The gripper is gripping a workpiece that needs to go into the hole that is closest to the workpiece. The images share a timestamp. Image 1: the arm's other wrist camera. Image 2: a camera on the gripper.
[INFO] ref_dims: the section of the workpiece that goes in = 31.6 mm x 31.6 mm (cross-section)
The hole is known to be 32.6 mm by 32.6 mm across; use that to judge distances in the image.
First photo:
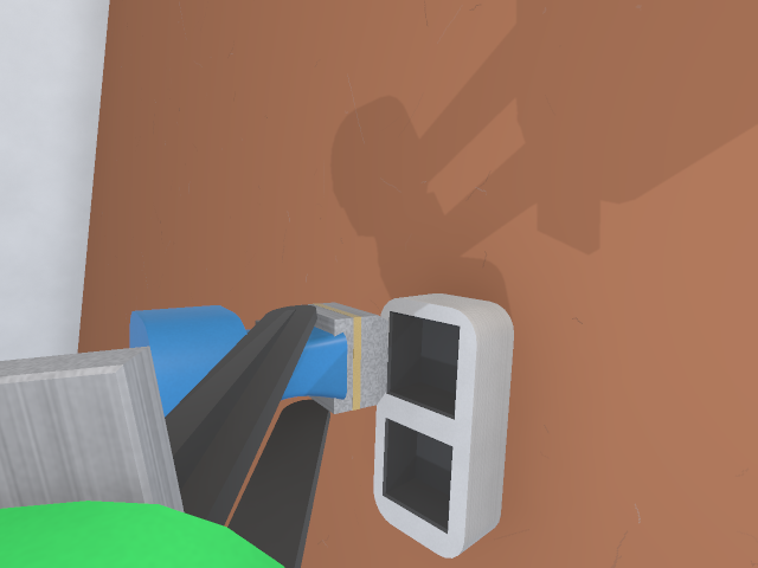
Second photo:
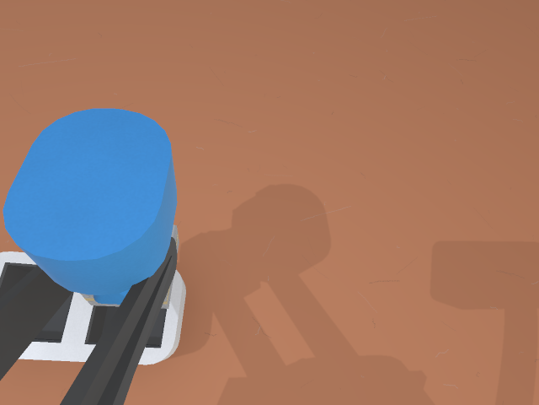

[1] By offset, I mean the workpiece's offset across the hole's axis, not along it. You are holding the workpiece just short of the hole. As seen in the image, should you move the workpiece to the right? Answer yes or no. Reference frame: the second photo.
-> No
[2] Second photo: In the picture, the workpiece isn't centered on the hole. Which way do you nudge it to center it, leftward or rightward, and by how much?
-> Leftward, 6 mm
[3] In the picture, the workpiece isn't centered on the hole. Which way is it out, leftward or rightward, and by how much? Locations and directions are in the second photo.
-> Rightward, 6 mm
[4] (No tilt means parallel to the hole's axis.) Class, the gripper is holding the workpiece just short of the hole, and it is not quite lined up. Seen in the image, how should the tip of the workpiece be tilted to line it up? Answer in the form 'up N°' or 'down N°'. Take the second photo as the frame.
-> up 12°
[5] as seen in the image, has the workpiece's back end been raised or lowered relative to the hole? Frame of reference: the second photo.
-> it's been raised.
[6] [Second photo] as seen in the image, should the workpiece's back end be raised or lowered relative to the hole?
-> it should be lowered.
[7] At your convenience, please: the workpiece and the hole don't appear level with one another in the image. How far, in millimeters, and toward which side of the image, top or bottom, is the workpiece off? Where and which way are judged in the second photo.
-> Toward the top, 13 mm
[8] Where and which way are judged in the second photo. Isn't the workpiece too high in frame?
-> Yes
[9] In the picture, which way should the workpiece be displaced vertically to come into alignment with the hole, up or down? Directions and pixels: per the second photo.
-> Down
